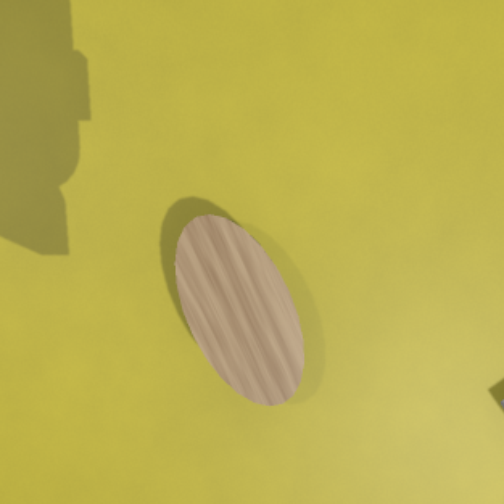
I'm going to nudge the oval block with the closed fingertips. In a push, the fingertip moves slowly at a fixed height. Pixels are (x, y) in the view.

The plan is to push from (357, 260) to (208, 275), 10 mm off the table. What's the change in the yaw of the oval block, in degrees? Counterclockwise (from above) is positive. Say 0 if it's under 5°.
43
